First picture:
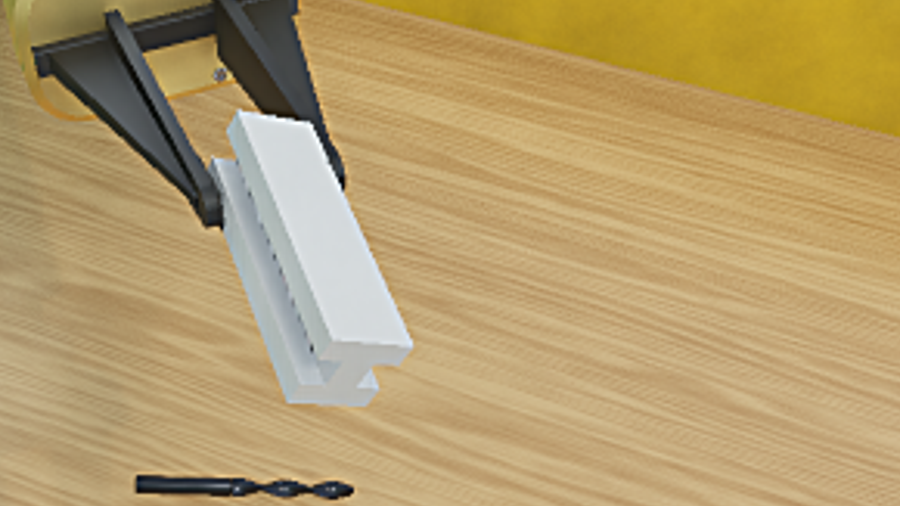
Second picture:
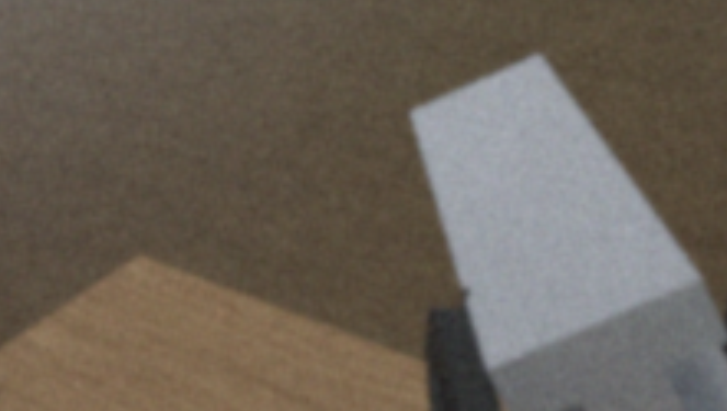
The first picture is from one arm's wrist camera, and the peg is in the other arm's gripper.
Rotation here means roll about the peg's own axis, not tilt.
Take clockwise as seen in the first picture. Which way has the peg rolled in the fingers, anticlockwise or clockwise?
Clockwise
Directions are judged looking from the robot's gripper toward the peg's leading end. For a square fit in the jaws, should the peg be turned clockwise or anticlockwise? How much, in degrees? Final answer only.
26° clockwise
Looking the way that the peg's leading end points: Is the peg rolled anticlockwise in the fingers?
Yes
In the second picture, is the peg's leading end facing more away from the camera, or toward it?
Away
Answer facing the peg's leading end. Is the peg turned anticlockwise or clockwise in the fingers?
Clockwise
